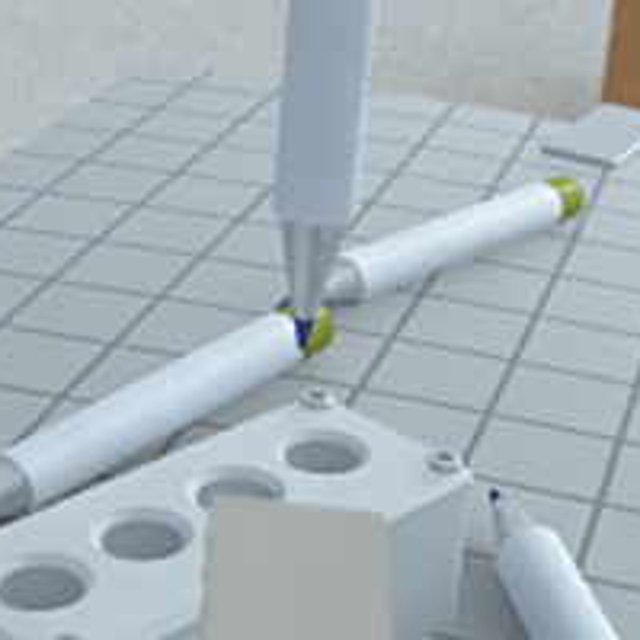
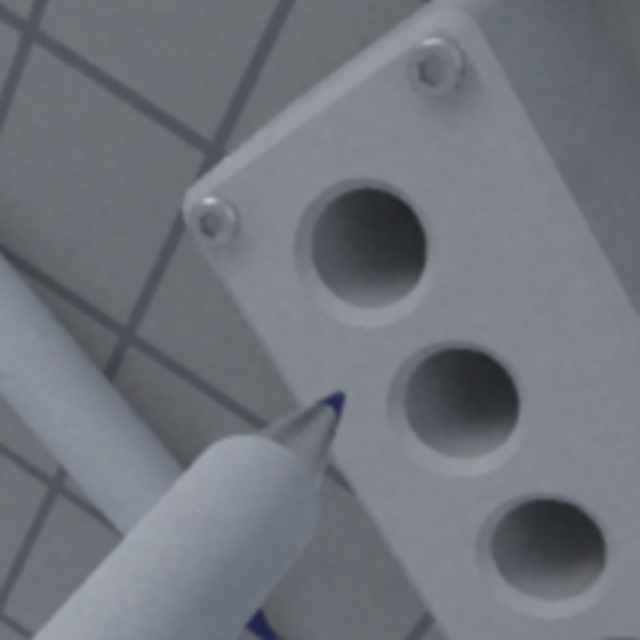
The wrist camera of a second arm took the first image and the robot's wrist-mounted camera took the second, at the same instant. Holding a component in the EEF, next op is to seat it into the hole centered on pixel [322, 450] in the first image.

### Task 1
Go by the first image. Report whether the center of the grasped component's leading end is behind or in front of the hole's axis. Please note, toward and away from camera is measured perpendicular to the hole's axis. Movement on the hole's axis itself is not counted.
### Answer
in front
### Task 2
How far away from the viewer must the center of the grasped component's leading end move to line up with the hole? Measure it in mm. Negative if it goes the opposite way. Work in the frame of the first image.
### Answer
8
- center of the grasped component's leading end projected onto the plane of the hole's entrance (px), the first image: (293, 468)
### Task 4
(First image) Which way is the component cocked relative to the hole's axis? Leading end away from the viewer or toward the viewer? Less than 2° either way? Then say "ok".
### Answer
ok
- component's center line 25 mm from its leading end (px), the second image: (264, 486)
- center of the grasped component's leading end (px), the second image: (339, 397)
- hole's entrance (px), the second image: (363, 254)
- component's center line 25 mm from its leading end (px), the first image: (312, 227)
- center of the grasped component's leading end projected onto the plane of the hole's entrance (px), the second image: (411, 313)
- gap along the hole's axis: 26 mm
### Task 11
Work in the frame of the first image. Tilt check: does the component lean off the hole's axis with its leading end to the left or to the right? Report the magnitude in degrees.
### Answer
left, 1°
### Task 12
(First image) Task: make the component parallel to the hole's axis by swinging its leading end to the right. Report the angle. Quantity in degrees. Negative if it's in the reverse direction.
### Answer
1
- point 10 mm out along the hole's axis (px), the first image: (325, 407)
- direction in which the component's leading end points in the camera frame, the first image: [-0.08, 0.78, 0.63]
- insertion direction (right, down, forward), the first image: [-0.06, 0.79, 0.62]
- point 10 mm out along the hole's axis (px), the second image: (336, 283)
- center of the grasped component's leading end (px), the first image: (301, 348)
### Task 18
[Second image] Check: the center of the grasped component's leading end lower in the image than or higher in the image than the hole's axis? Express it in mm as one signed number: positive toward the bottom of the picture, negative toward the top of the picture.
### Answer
6
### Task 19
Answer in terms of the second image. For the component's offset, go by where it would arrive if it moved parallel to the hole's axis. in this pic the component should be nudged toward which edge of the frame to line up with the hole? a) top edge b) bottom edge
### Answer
a
